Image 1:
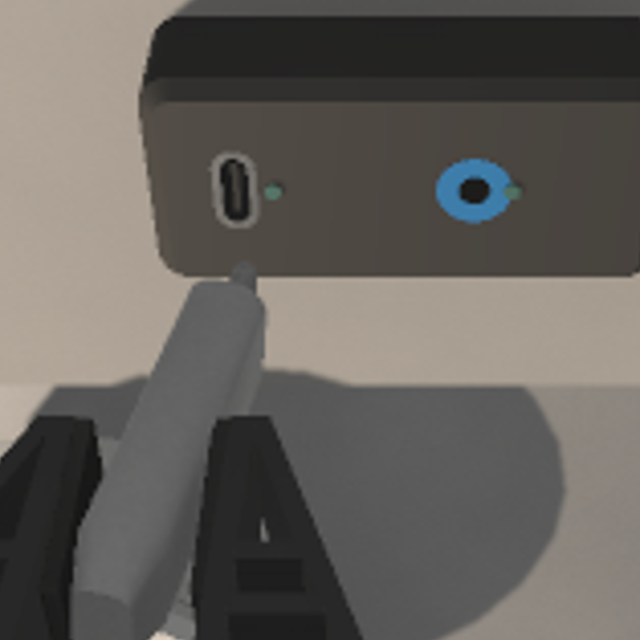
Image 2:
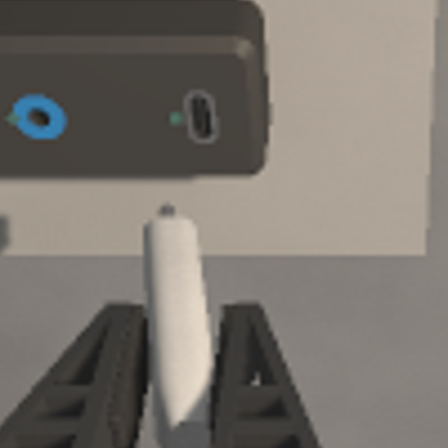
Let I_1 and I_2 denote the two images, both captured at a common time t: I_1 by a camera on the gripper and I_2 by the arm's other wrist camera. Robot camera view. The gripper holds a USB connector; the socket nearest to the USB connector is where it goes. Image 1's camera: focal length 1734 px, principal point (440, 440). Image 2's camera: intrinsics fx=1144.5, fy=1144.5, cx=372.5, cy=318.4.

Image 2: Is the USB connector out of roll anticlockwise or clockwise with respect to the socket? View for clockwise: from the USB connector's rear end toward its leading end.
clockwise
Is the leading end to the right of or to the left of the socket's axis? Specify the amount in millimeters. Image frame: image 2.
2.2 mm left
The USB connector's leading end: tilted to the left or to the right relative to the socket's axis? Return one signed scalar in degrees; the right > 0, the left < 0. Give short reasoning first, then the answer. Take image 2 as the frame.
Leading end at (166, 223)
30 mm back along its center line: (179, 355)
If it were straight, that would be at (139, 358)
The difference has a component of 38.7 px to the right
At about 7.14 px/mm, that's 38.7 / 7.14 = 5.4 mm
Its rear end leans asin(5.4 / 30) = 10° that way, so its leading end points to the left
Answer: -10
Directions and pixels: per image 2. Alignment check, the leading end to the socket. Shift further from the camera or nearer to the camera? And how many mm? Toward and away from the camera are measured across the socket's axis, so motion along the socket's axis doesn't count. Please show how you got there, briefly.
Image 2: leading end at (166, 223), socket at (201, 117)
Image 1: leading end at (245, 289), socket at (235, 190)
Let g be the gap along the axis, d the offset away from image 2's camera, and s the offset to the right in image 2
s ≈ -2.2 mm
In image 2 it looks 17.7 mm out along the axis: 0.58 g + 0.82 d + 0.01 s = 17.7
In image 1 it looks 10.1 mm out along the axis: 0.6 g - 0.8 d - 0.06 s = 10.1
Solving: g = 23.4 mm, d = 5.1 mm
Answer: 5.1 mm nearer
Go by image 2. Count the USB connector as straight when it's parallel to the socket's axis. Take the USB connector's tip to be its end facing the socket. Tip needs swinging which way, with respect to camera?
Toward the camera.
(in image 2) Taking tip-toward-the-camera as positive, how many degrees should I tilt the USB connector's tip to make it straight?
3 degrees
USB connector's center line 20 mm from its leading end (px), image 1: (191, 418)
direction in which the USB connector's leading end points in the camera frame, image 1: [0.19, -0.69, 0.70]
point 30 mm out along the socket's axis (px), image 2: (180, 229)
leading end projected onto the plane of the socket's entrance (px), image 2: (184, 138)
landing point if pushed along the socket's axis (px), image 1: (262, 160)
